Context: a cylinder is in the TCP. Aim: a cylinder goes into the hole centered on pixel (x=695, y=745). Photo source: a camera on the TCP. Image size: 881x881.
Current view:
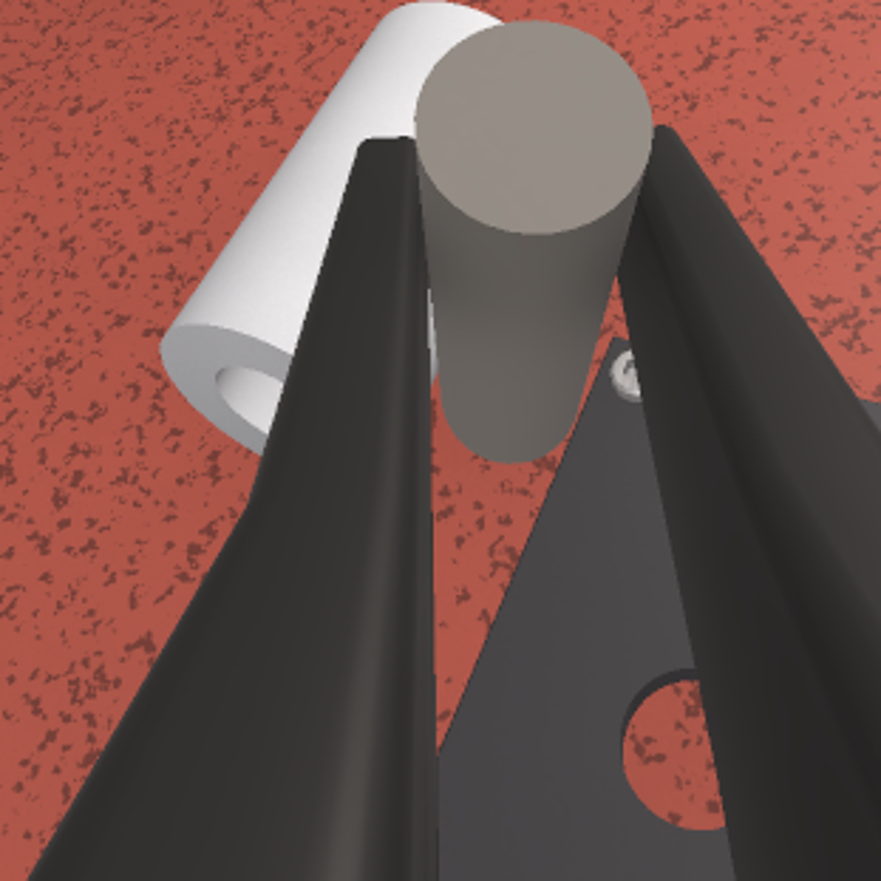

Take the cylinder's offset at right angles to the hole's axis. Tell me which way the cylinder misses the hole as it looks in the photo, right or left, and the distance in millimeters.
Left, 8.4 millimeters
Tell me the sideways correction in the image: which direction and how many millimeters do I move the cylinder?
Right, 8.4 mm
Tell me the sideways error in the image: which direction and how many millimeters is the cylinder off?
Left, 8.4 mm
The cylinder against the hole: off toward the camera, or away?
away
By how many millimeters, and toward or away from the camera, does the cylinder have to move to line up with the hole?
16.9 mm toward the camera.
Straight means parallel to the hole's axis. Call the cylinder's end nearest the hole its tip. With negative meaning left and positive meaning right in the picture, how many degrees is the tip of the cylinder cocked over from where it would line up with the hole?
-6.9°
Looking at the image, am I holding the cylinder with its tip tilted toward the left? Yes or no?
Yes
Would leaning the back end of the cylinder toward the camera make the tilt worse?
Yes
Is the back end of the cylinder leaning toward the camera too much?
Yes
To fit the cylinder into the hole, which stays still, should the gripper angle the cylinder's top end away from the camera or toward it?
Angle the top end 21.2 degrees away from the camera.
